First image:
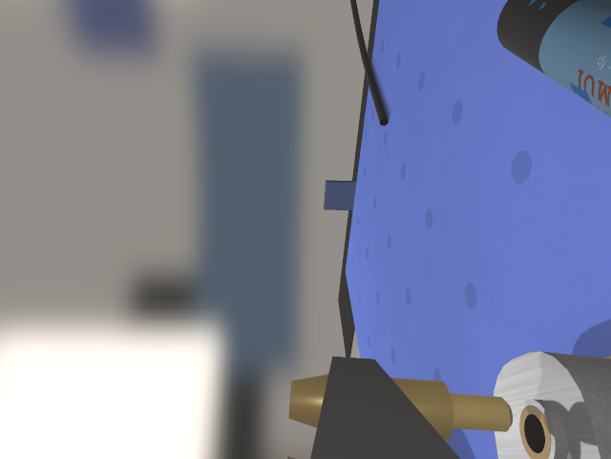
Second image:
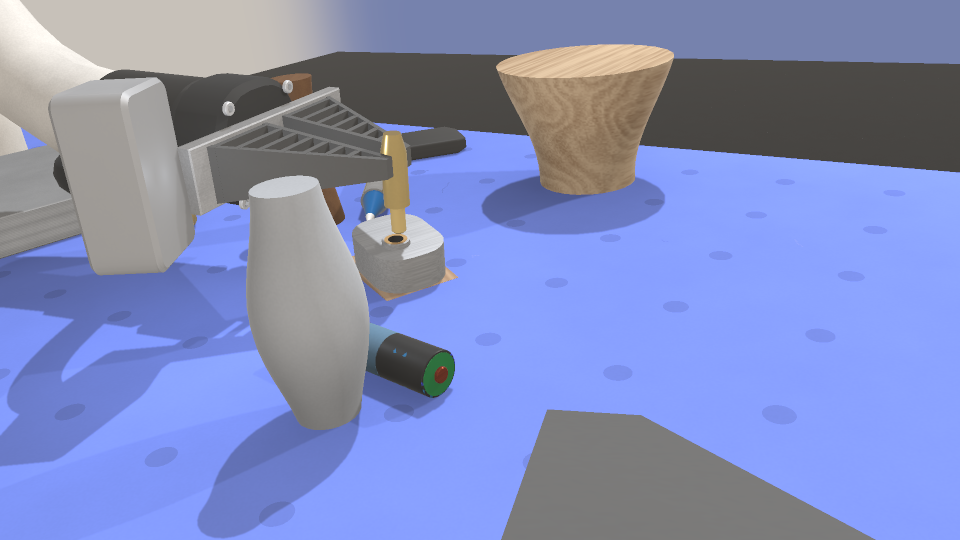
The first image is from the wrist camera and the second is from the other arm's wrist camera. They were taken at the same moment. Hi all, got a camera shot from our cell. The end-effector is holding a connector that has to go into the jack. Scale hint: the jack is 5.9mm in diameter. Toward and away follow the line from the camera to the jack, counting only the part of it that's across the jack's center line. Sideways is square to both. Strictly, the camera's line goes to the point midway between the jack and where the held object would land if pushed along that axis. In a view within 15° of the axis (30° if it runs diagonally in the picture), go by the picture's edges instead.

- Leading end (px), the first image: (506, 414)
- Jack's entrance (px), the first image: (534, 433)
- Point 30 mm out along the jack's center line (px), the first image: (357, 413)
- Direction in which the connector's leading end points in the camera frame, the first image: [1.00, 0.06, -0.03]
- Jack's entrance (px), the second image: (395, 239)
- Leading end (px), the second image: (399, 231)
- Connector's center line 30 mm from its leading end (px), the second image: (393, 154)
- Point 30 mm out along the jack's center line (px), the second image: (388, 164)
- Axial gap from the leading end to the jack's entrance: 0.4 cm
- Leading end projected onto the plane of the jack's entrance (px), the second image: (400, 241)
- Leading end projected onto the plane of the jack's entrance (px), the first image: (529, 416)
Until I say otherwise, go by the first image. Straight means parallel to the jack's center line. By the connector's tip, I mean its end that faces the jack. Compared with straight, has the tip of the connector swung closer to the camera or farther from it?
closer
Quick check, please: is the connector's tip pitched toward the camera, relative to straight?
Yes
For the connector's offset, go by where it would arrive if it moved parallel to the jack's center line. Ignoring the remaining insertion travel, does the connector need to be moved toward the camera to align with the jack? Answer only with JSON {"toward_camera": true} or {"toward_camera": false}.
{"toward_camera": true}
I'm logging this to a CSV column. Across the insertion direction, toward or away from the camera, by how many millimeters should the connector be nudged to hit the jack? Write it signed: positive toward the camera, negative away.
1
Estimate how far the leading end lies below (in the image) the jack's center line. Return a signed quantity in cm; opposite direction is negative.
-0.2
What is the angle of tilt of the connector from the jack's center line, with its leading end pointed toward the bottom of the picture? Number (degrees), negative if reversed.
-2
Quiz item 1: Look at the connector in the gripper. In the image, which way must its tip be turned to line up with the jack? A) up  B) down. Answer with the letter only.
B
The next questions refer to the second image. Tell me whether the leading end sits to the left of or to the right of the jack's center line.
Right
